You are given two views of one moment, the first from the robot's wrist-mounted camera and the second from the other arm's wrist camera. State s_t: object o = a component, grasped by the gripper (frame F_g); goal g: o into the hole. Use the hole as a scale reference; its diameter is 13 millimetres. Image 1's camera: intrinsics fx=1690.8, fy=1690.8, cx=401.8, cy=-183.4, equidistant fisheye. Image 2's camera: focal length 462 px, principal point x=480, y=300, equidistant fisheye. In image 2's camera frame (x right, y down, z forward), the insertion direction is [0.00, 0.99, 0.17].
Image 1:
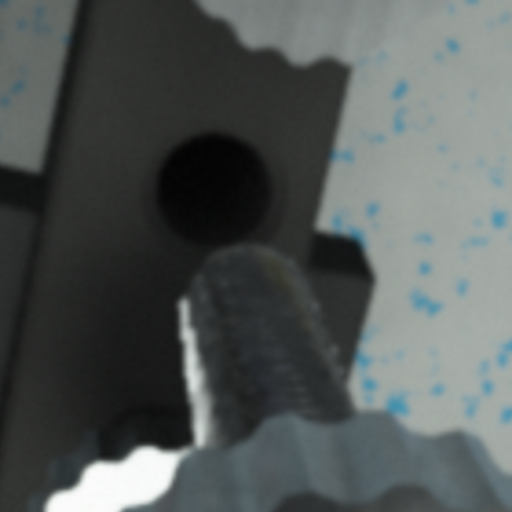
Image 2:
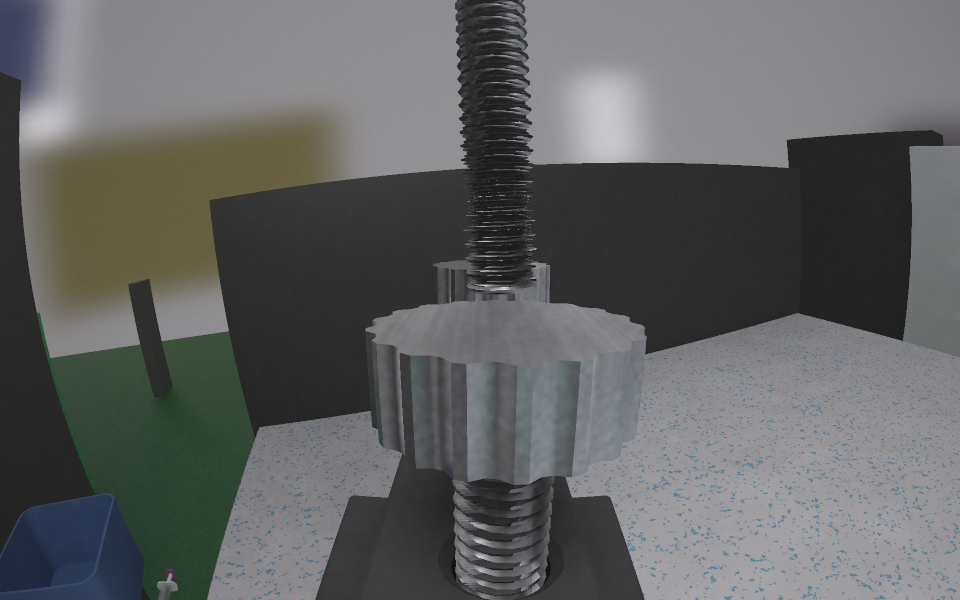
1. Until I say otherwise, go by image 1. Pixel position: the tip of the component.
x=246, y=304
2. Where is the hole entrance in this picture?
x=215, y=193
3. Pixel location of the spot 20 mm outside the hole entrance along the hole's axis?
x=234, y=234
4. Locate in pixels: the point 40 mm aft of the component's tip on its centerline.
x=286, y=463
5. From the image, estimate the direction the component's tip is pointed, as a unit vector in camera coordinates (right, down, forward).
[-0.16, 0.01, 0.99]
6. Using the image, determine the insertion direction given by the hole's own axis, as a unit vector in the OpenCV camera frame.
[-0.20, 0.02, 0.98]
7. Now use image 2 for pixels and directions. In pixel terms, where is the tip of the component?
x=502, y=288
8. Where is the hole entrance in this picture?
x=494, y=443
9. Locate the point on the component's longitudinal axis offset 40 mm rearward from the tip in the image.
x=492, y=50
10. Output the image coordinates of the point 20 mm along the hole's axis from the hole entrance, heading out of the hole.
x=495, y=343
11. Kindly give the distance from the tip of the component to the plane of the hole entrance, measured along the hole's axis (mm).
30.5 mm
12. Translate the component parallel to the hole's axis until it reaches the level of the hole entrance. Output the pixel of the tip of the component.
x=500, y=453
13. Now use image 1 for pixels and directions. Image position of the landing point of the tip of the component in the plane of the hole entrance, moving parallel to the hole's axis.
x=215, y=231
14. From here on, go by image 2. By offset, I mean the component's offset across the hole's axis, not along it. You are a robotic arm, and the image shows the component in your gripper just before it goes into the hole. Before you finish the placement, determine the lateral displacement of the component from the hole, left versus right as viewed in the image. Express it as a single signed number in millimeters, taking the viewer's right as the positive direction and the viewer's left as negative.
+1.1 mm
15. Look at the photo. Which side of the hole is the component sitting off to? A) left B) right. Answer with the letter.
B
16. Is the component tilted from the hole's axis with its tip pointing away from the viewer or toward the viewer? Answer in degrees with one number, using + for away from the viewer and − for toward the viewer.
+1
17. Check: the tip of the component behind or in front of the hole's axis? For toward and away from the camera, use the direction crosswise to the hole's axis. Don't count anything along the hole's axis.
In front
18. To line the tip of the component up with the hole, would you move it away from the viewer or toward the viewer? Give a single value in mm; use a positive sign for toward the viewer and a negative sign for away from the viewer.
-4.1
